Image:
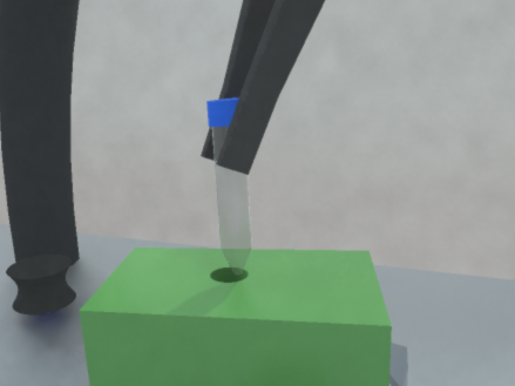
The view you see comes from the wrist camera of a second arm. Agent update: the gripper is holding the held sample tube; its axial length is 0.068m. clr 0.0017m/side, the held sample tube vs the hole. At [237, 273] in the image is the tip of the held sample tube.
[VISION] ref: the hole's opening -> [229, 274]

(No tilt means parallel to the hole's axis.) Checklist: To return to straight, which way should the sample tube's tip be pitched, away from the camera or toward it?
The tip should be pitched 2° away from the camera.

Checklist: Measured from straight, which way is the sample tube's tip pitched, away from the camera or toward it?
The tip is pitched 2° toward the camera.

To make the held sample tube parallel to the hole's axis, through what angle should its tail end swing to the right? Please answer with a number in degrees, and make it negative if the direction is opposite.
1

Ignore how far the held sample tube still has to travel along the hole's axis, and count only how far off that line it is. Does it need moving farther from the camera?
Yes.
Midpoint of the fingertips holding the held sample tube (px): [223, 165]
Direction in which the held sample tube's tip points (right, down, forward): [0.09, 0.97, 0.24]
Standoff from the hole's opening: 2.1 mm
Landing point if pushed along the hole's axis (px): [238, 278]
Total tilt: 2°
